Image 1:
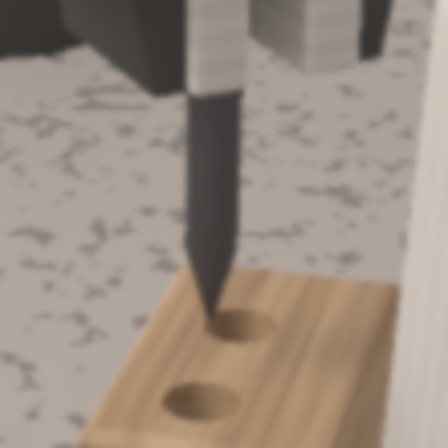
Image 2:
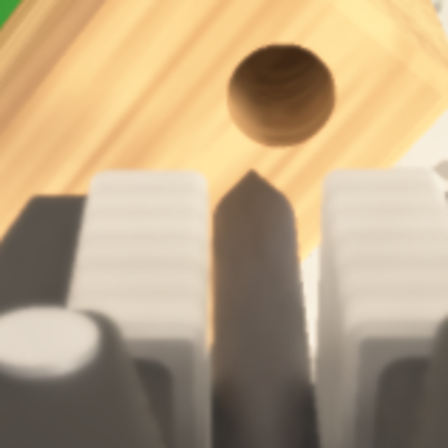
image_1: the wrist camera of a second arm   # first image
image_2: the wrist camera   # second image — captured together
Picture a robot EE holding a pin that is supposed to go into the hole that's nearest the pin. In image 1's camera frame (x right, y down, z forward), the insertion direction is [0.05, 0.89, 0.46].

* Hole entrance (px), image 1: (201, 401)
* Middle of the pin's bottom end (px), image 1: (209, 318)
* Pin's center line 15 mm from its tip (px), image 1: (212, 196)
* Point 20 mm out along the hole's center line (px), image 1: (202, 239)
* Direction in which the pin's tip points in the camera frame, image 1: [0.04, 0.88, 0.48]
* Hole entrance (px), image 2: (281, 96)
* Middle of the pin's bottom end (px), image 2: (251, 174)
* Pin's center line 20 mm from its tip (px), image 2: (257, 291)
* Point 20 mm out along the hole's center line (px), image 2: (292, 199)
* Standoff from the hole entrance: 8.3 mm
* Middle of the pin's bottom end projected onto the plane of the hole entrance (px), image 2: (249, 134)
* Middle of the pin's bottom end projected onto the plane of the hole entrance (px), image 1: (209, 383)

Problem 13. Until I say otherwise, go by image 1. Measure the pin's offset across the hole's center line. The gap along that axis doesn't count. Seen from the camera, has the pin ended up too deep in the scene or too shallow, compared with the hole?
Too deep

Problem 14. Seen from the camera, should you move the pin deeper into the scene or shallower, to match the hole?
Shallower

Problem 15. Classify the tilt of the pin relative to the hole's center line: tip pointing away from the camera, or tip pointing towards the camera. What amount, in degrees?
1.0° away
